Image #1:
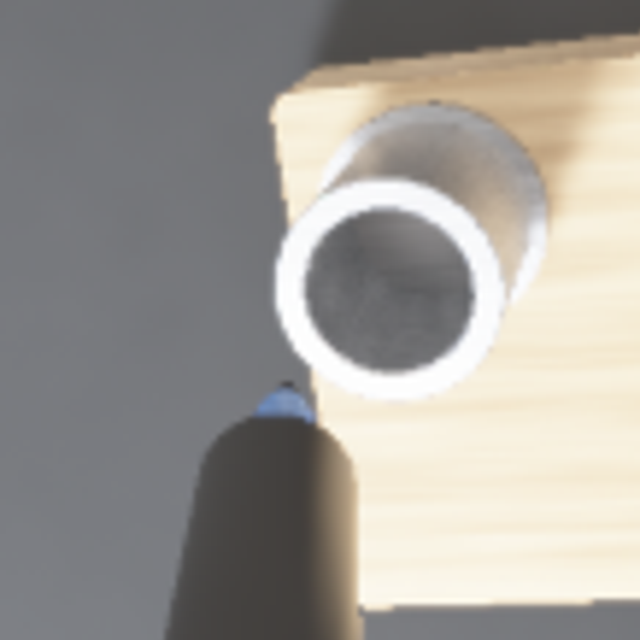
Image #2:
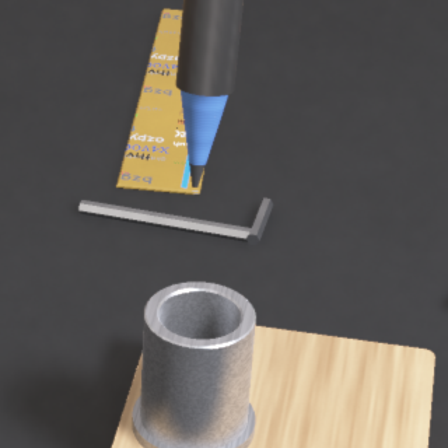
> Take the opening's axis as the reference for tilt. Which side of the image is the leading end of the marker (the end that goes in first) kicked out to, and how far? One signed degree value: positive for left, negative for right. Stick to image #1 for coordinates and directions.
12°
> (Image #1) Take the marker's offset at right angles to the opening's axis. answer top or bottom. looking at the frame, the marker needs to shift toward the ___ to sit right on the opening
bottom
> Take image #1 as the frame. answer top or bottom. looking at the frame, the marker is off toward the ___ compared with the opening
top
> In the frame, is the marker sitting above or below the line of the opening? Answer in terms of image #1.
Above
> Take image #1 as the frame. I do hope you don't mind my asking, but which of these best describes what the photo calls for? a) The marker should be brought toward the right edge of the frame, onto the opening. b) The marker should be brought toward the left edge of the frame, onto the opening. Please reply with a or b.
a
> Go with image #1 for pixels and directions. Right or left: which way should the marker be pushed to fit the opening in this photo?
It should be pushed to the right.
